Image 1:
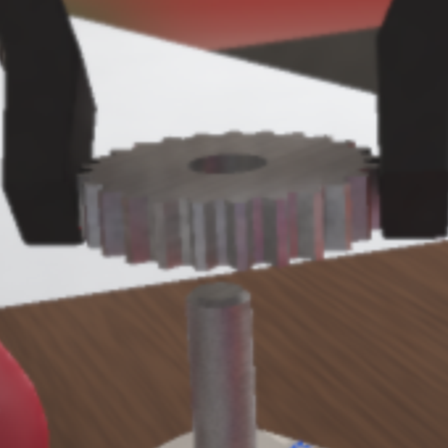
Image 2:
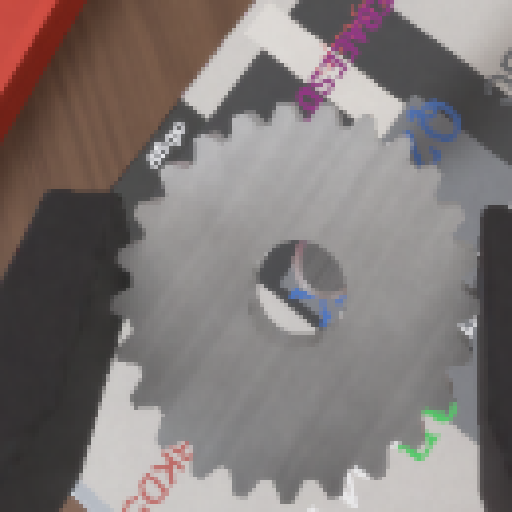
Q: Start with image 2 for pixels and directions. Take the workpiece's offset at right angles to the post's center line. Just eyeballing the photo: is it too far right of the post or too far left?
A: It's too far left.
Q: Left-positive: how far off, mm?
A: 1.9 mm
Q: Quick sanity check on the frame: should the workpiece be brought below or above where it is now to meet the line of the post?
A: Above
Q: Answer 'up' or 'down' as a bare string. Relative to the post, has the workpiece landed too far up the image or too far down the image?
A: down
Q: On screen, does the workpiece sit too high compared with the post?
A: No
